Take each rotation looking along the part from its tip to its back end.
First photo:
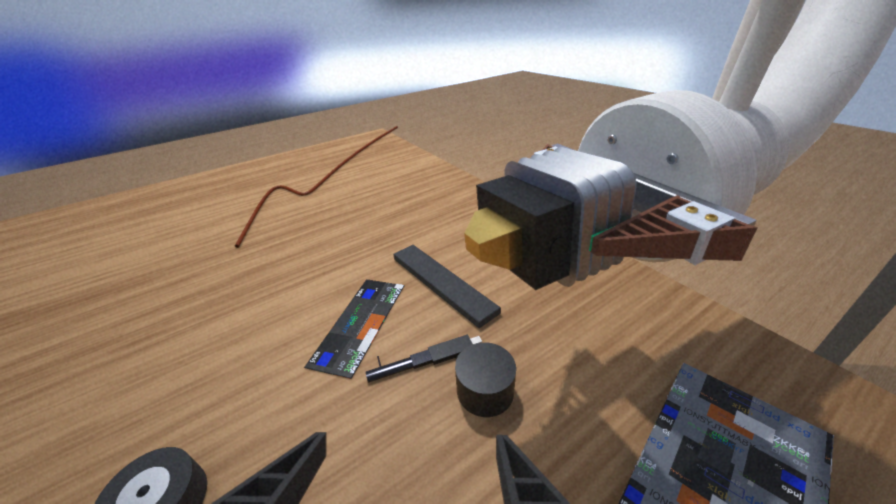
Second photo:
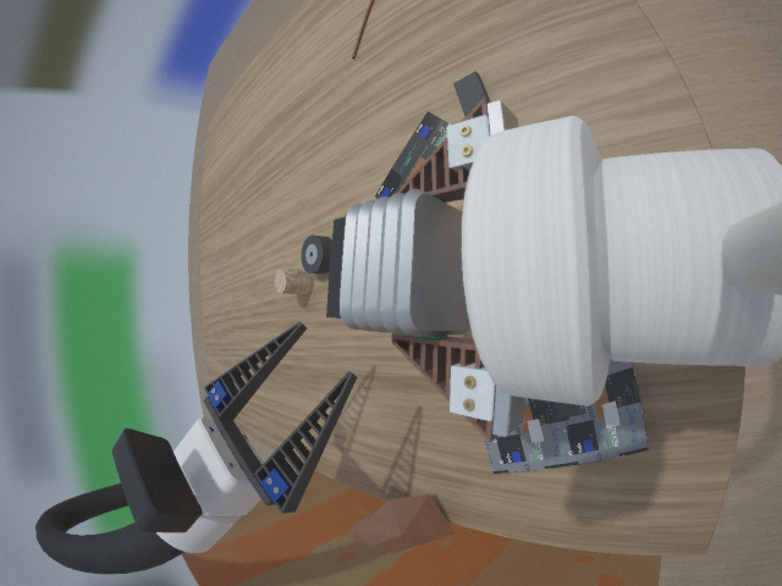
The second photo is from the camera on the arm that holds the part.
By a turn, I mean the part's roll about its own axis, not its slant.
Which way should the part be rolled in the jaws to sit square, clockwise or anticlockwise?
Clockwise
